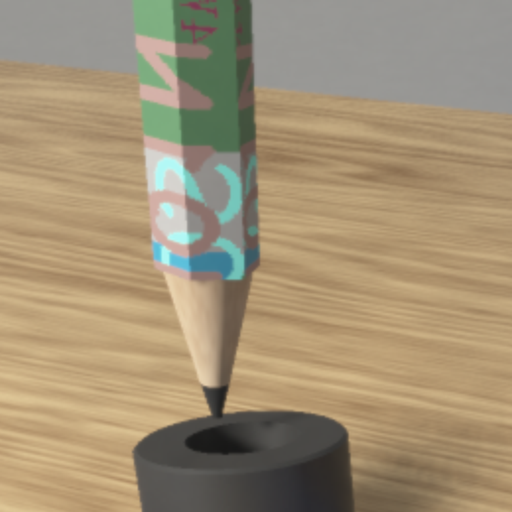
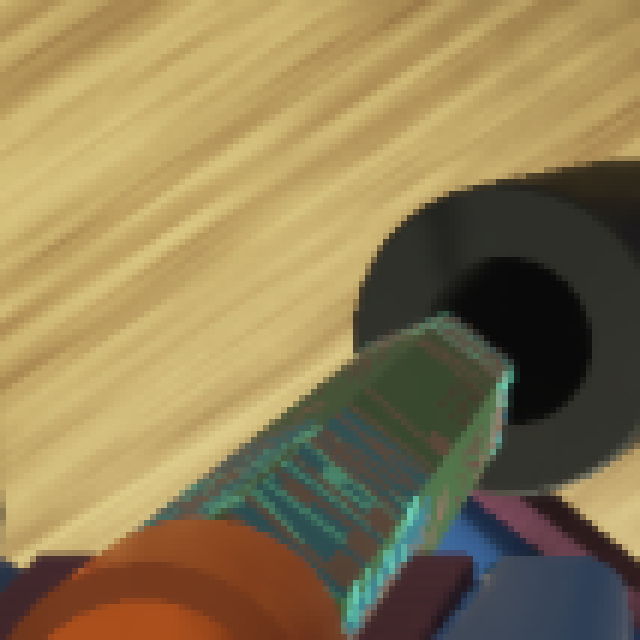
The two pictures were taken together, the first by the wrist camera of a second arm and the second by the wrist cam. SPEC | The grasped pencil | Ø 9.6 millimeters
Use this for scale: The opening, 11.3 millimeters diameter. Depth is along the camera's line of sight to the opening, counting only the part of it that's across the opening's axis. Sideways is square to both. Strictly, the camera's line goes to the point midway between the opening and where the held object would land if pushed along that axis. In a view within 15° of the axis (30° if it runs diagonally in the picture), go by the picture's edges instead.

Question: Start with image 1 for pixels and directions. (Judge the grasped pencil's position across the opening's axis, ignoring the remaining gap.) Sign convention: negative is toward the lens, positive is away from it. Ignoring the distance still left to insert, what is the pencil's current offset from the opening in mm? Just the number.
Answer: 2.2
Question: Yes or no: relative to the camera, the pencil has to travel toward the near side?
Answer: Yes
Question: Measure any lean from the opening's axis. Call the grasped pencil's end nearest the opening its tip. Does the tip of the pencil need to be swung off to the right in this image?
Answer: Yes.
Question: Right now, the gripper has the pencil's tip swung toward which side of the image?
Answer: Left
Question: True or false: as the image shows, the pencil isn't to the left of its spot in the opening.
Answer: False
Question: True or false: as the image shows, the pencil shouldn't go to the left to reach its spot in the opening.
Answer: True
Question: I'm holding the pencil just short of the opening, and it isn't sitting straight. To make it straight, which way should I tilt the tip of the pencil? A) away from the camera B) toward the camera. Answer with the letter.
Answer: B
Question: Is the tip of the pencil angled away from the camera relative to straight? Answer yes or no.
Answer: yes
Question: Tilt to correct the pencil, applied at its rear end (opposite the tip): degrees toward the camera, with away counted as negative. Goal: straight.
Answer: -9.3°
